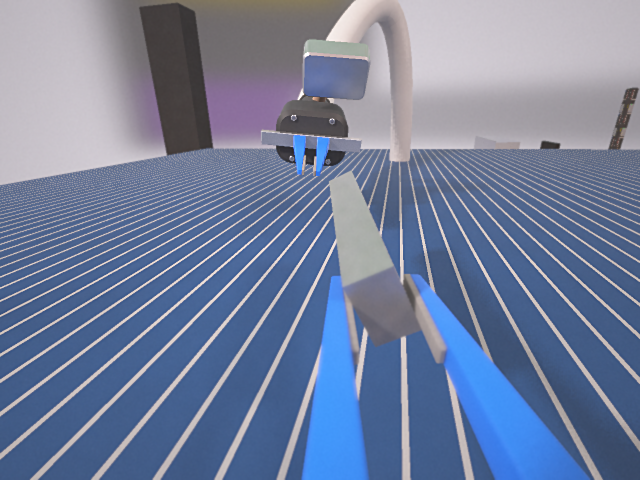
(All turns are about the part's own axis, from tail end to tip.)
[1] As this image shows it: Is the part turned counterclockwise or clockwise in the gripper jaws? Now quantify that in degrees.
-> counterclockwise, 25.2°
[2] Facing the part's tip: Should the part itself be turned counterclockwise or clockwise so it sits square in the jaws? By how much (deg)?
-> counterclockwise, 25.2°
